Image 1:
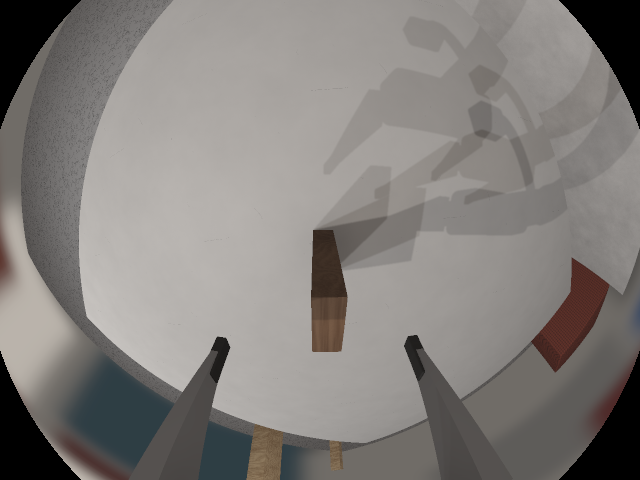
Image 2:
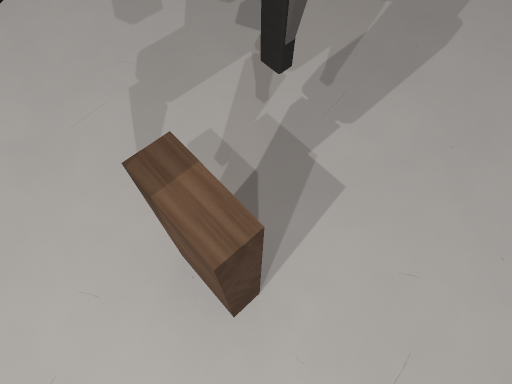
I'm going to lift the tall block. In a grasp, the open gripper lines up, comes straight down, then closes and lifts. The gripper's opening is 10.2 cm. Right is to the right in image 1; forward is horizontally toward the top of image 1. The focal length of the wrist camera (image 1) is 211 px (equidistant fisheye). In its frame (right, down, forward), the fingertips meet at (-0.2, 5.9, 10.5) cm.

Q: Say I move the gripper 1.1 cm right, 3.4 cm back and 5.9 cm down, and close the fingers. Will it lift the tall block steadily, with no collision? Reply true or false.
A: true

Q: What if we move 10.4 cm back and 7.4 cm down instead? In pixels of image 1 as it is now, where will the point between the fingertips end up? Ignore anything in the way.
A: (317, 353)

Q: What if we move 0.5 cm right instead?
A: (325, 347)

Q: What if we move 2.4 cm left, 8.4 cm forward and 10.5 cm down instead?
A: (286, 169)

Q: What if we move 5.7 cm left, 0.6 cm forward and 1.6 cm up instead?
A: (207, 354)

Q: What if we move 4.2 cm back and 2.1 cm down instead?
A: (317, 359)

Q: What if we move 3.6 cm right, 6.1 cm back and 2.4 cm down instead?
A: (360, 367)

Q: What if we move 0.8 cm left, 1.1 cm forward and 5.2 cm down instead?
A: (304, 280)

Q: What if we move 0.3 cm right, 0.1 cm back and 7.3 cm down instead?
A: (320, 278)
